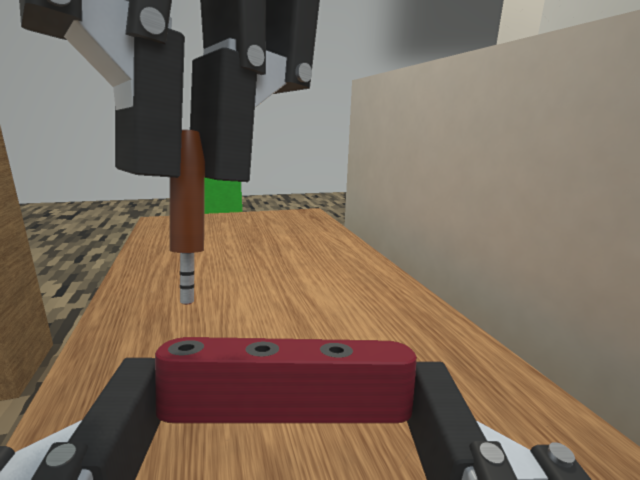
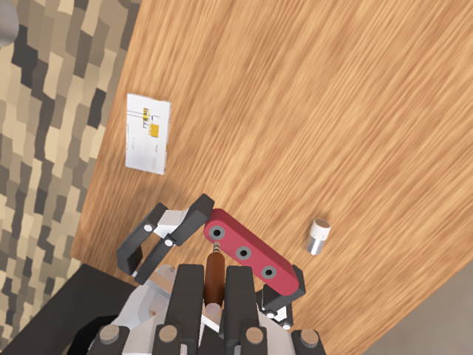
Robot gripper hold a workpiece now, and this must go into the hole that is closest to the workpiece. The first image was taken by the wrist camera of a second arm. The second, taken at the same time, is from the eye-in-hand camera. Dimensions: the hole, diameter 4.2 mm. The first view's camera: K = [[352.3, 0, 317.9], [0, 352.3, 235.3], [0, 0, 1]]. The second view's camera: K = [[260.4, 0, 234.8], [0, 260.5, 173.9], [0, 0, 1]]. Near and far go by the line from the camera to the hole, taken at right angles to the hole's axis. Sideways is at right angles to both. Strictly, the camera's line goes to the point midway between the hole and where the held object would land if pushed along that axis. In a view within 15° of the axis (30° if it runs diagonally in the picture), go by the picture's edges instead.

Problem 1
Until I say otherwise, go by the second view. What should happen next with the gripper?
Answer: It's lined up and straight, so guide it straight in.
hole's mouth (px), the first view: [186, 347]
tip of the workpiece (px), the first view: [187, 303]
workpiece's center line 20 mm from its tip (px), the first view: [187, 226]
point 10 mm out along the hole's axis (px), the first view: [186, 310]
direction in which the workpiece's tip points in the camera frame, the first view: [-0.05, 0.99, 0.12]
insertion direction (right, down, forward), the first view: [-0.05, 0.99, 0.12]
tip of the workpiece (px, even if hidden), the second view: [216, 243]
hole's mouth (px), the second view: [216, 232]
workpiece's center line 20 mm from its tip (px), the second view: [215, 267]
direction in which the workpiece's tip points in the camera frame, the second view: [-0.04, -0.27, 0.96]
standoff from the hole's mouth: 12 mm
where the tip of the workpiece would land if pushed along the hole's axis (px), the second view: [217, 232]
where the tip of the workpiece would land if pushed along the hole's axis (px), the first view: [186, 347]
